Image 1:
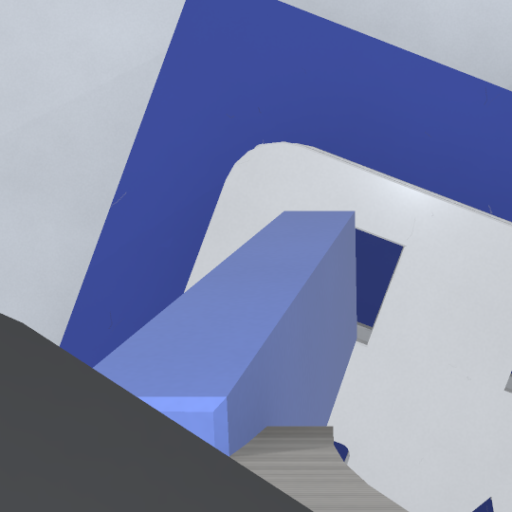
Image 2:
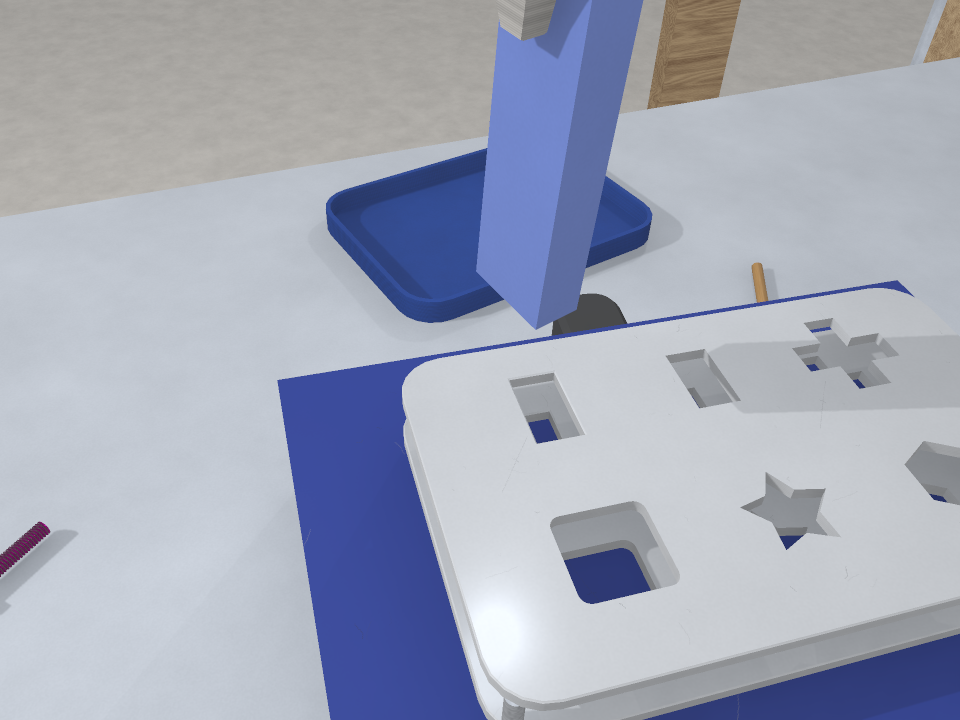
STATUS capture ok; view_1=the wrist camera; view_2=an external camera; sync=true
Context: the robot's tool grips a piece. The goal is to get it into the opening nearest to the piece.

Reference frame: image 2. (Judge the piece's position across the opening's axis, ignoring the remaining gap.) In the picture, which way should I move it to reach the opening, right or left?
right

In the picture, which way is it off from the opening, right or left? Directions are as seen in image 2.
left

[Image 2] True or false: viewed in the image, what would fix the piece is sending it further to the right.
True

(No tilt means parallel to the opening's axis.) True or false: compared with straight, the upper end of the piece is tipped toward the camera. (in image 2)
True

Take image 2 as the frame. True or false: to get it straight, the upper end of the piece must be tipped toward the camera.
False

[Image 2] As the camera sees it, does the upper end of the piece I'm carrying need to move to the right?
No

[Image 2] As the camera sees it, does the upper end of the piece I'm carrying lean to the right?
Yes

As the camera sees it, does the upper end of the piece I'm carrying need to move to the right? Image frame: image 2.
No

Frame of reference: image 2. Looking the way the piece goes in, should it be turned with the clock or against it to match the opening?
With it

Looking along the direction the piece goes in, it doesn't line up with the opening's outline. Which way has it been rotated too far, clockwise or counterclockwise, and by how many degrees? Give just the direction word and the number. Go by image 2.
counterclockwise 21

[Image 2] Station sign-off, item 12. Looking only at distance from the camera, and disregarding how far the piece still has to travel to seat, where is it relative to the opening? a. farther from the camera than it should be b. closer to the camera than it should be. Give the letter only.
a

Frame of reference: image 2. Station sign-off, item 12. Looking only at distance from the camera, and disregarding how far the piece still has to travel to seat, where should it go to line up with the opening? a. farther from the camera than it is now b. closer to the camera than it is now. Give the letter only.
b

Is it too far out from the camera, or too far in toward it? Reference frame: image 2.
Too far out from the camera, 3.6 mm.
